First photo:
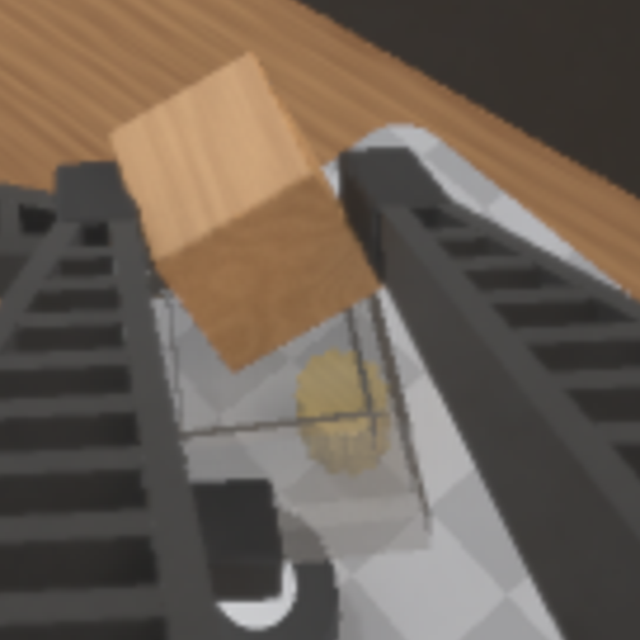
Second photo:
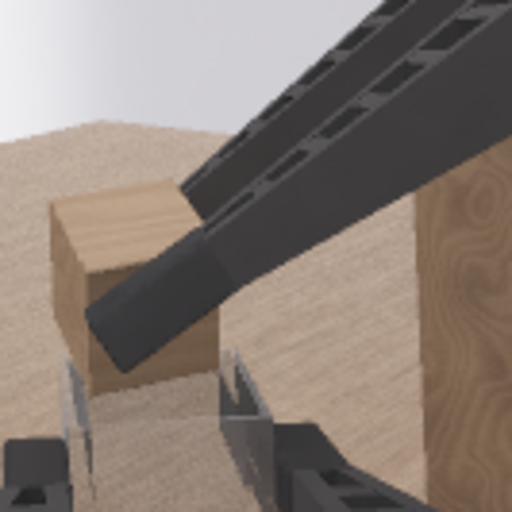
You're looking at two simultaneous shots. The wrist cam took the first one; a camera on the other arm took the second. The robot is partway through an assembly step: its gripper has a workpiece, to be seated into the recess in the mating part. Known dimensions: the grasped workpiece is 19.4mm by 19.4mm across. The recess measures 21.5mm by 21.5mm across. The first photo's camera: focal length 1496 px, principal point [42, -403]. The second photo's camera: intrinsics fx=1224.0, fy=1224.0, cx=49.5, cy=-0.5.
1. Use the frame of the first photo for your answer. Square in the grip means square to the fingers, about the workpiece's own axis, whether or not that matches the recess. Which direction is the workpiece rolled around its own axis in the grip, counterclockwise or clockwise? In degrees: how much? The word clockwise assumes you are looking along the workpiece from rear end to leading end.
12.1° counterclockwise

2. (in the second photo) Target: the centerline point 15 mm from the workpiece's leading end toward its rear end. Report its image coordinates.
[132, 258]

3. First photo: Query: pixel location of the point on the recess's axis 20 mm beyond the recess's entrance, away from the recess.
[248, 206]

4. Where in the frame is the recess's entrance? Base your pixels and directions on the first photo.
[261, 320]

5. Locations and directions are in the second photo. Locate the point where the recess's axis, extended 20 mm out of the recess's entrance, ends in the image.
[153, 250]

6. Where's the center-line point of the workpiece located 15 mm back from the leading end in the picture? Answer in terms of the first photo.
[227, 185]

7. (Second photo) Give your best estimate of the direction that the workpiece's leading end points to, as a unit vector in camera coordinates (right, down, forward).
[0.04, 0.92, 0.38]

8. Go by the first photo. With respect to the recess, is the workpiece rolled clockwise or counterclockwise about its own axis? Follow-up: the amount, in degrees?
12.3° counterclockwise

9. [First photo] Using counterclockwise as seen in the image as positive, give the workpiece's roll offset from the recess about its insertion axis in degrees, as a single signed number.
12.3

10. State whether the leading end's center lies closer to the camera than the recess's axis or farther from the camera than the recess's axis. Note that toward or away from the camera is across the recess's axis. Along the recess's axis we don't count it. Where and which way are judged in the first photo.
Farther

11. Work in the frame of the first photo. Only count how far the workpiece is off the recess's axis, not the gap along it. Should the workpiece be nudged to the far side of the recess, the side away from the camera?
No

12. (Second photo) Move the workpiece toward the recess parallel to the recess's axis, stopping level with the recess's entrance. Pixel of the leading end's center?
[134, 378]

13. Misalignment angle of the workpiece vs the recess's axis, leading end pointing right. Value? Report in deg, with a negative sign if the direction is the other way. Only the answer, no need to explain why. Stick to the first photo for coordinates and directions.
18.6

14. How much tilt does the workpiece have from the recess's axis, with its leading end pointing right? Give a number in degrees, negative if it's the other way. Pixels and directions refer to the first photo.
18.6

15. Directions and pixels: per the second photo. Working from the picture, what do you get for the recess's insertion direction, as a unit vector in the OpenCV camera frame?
[0.04, 1.00, 0.07]

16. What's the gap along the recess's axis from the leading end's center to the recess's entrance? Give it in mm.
5.4 mm

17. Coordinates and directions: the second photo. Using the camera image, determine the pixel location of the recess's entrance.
[158, 384]

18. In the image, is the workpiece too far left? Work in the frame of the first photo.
No

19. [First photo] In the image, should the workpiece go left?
Yes

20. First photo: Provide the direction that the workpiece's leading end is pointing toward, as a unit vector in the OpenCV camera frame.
[0.45, 0.77, 0.44]

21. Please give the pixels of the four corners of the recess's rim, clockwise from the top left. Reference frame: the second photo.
[80, 362], [217, 354], [245, 409], [90, 418]

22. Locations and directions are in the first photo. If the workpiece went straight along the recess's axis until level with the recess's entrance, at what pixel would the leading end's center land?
[281, 292]

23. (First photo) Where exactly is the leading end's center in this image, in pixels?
[278, 263]

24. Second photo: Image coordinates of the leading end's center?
[133, 343]
